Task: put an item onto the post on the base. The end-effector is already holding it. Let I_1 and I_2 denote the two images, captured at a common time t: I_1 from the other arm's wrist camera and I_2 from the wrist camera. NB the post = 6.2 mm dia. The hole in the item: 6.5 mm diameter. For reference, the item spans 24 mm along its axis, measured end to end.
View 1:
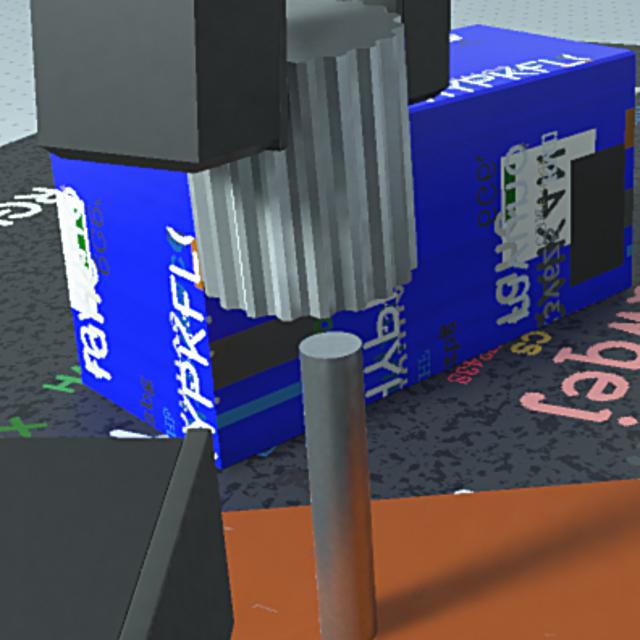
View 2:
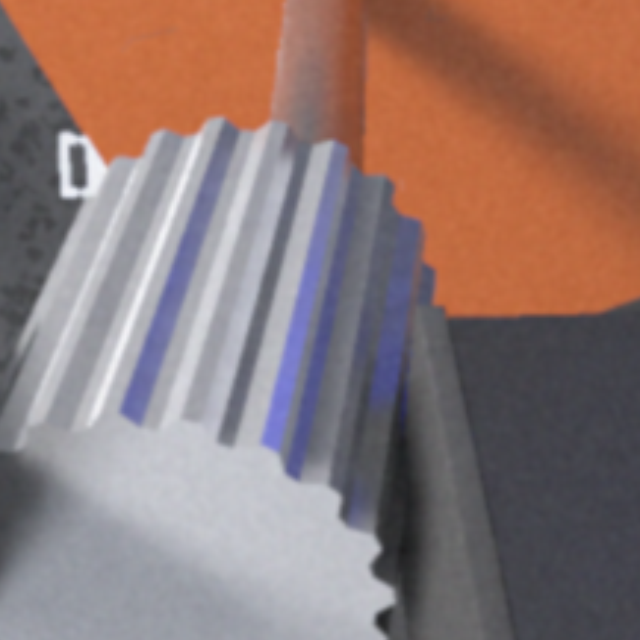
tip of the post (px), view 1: (330, 344)
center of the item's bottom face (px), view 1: (310, 268)
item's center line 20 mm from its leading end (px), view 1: (291, 69)
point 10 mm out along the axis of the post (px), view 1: (324, 251)
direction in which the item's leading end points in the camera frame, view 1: [0.03, 0.91, 0.42]
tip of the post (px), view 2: (312, 189)
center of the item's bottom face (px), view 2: (252, 274)
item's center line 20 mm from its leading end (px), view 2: (180, 526)
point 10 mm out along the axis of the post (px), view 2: (303, 284)
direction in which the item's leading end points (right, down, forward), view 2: [0.20, -0.47, 0.86]
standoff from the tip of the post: 9.4 mm
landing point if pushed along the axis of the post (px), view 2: (264, 186)
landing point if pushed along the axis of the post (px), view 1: (316, 356)
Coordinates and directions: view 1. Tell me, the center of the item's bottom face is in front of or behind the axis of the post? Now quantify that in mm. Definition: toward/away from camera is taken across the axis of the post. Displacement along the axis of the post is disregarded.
in front, 2.5 mm
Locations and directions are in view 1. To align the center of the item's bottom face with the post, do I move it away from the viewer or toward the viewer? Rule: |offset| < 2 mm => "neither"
away
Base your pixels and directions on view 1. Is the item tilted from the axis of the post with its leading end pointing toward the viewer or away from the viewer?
away
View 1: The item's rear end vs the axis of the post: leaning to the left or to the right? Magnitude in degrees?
left, 1°
